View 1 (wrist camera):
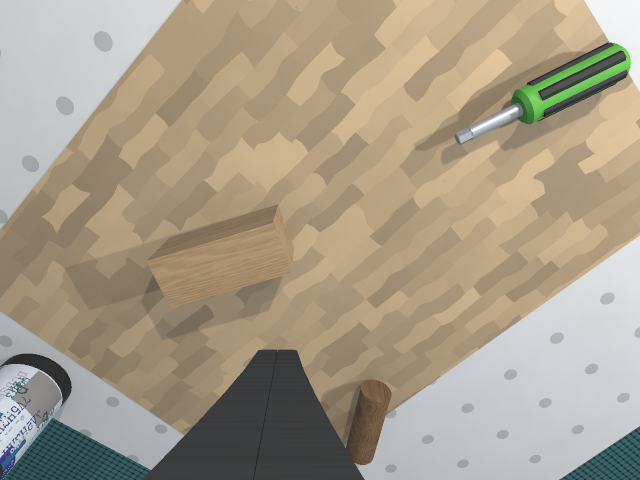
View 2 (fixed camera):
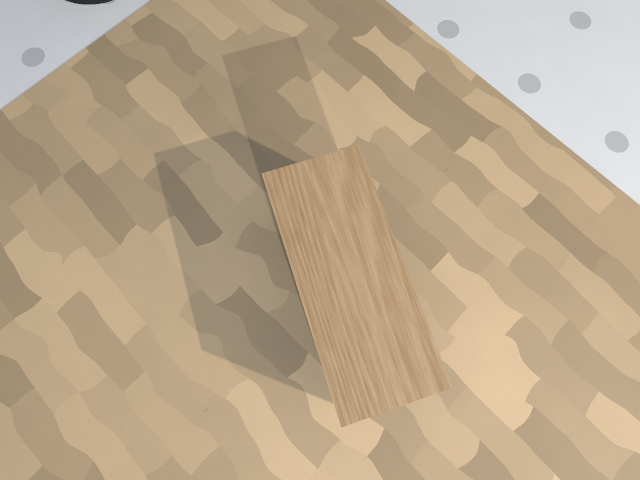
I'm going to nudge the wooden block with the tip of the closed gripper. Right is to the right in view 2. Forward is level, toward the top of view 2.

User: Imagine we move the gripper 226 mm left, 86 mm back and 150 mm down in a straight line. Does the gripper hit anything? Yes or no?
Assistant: No
